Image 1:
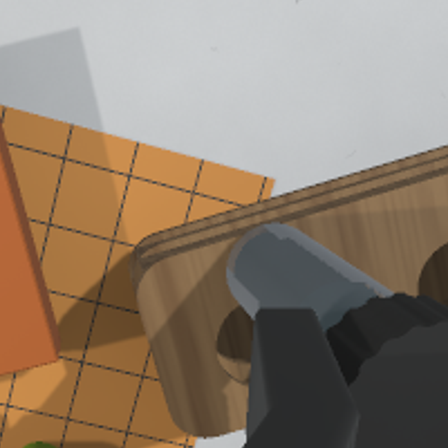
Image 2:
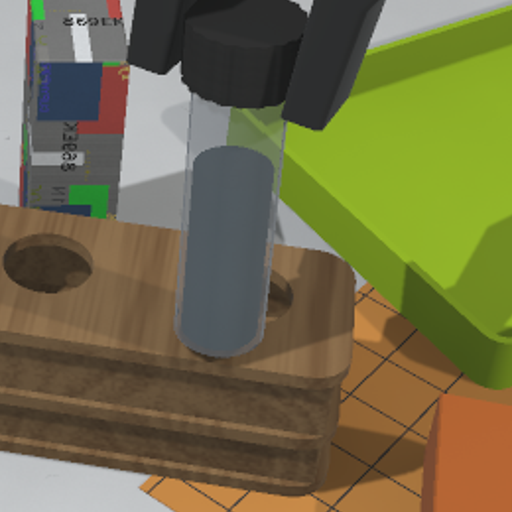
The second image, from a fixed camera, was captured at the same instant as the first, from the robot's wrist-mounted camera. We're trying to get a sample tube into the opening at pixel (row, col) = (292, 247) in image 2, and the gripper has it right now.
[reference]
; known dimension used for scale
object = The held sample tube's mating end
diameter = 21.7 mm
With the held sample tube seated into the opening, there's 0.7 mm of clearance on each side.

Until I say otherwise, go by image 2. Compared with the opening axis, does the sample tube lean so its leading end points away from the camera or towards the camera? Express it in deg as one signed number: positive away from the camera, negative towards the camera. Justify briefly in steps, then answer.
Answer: If it were straight, the sample tube would be seen about 47° from end-on
It's seen about 52° from end-on
Its rear end leans 52 - 47 = 5° away from the camera, so its leading end points towards the camera
So: -5
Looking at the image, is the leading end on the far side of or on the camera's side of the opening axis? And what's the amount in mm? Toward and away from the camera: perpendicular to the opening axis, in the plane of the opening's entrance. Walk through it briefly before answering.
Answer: Image 2: leading end at (218, 331), opening at (247, 292)
Image 1: leading end at (270, 268), opening at (263, 343)
Let g be the gap along the axis, d the offset away from image 2's camera, and s the offset to the right in image 2
s ≈ -5.4 mm
In image 2 it looks -10.6 mm out along the axis: 0.75 g + 0.66 d + 0.01 s = -10.6
In image 1 it looks -13.3 mm out along the axis: 0.33 g + 0.87 d - 0.36 s = -13.3
Solving: g = 2.0 mm, d = -18.3 mm
So: camera's side, 18.3 mm
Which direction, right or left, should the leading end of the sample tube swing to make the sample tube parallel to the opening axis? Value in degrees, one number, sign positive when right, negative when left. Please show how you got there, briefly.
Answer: Leading end at (218, 331)
50 mm back along its center line: (234, 158)
If it were straight, that would be at (242, 168)
The difference has a component of 9.6 px left
At about 4.46 px/mm, that's 9.6 / 4.46 = 2.2 mm
Its rear end leans asin(2.2 / 50) = 3° that way, so its leading end points right
So: -3
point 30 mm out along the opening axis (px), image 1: (291, 381)
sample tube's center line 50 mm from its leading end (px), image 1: (343, 333)
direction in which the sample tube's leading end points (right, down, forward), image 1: [-0.11, -0.36, 0.93]
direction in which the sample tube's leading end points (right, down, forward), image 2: [-0.02, 0.83, 0.55]
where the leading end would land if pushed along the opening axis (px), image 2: (217, 337)
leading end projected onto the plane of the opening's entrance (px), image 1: (268, 266)
